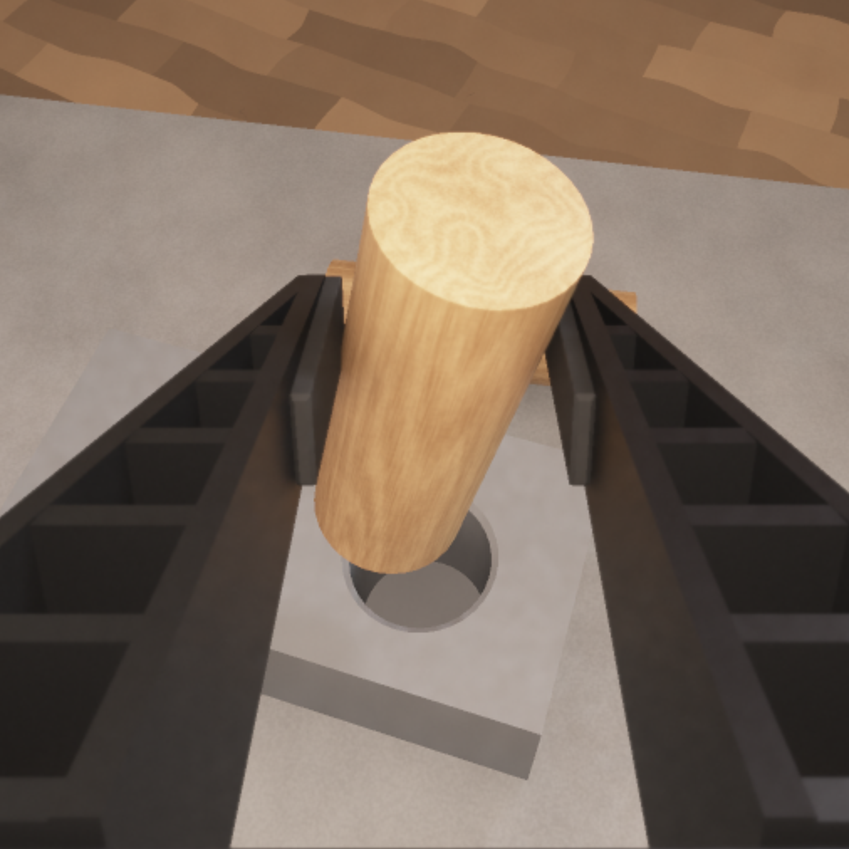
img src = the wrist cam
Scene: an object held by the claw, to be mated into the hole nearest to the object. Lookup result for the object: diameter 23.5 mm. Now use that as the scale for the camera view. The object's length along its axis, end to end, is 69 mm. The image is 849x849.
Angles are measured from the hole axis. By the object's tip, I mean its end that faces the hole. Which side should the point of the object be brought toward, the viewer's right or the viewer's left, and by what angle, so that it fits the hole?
The viewer's right, 11°

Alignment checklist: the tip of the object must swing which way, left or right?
right

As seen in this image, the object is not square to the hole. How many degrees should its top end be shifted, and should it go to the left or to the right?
11 degrees, to the left

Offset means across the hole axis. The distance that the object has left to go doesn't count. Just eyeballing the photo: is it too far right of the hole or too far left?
It's too far left.
